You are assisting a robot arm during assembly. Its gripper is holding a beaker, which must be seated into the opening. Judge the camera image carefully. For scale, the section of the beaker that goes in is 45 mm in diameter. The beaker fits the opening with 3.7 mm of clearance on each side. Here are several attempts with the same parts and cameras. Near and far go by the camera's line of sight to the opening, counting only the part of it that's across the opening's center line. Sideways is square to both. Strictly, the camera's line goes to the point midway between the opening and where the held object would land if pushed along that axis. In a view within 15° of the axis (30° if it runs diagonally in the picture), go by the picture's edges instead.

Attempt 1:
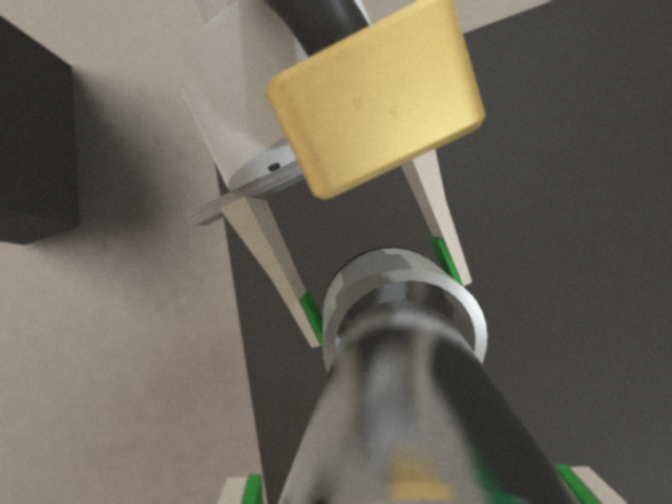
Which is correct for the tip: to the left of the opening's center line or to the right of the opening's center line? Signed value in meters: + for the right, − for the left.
-0.003

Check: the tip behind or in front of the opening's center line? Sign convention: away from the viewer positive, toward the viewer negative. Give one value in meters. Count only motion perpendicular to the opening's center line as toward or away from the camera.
0.001

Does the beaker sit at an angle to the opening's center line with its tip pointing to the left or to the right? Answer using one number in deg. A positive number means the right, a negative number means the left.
9
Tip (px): (400, 358)

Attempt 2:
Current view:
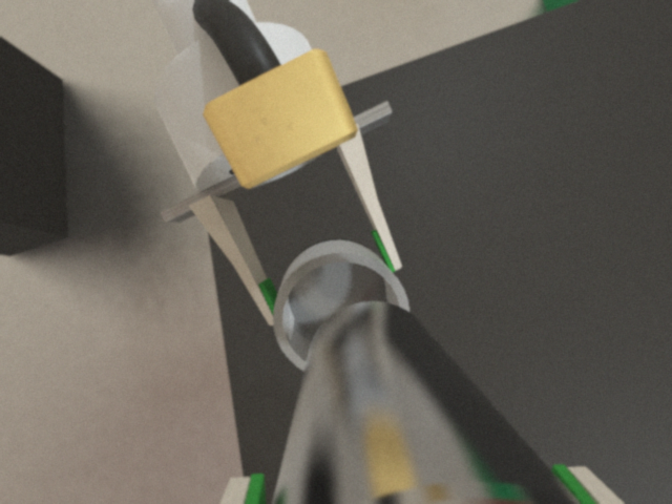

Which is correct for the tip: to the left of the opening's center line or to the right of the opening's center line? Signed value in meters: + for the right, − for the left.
0.007

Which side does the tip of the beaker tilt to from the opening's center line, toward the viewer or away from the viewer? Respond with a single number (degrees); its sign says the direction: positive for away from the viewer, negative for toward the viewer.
-2

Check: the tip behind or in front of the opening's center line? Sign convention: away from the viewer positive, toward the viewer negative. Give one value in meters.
0.005

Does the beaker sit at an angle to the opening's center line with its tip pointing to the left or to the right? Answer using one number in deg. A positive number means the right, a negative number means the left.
2
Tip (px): (370, 359)

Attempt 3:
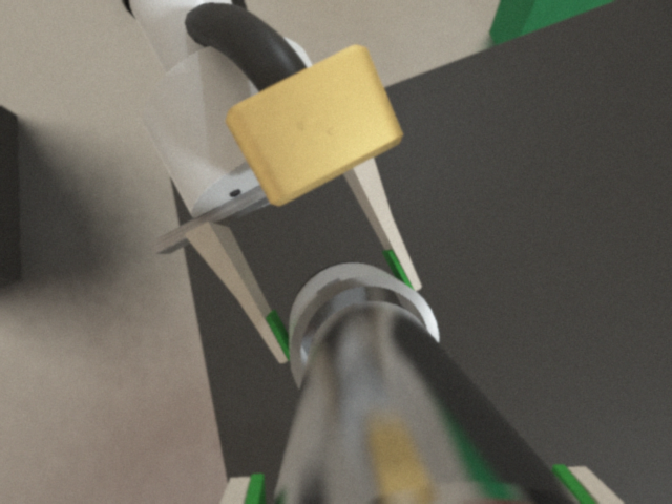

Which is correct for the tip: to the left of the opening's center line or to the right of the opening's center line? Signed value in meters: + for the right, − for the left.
0.000

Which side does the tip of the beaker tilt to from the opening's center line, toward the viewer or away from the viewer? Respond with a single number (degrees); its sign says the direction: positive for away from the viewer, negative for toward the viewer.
-3

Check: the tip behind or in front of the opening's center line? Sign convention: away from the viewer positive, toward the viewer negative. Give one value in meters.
-0.002

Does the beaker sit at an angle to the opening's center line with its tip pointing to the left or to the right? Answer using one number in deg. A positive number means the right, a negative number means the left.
9
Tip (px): (370, 359)
